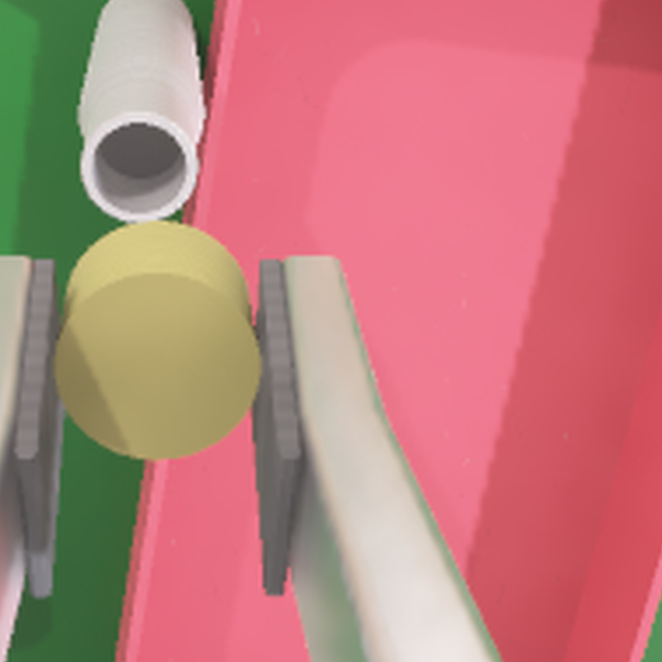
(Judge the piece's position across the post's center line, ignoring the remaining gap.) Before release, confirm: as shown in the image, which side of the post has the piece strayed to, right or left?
Right
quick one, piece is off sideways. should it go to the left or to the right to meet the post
to the left
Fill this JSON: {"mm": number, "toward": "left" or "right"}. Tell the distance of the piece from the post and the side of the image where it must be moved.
{"mm": 2.7, "toward": "left"}
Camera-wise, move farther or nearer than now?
Nearer
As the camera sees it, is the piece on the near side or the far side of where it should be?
the far side
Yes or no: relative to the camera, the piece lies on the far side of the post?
Yes
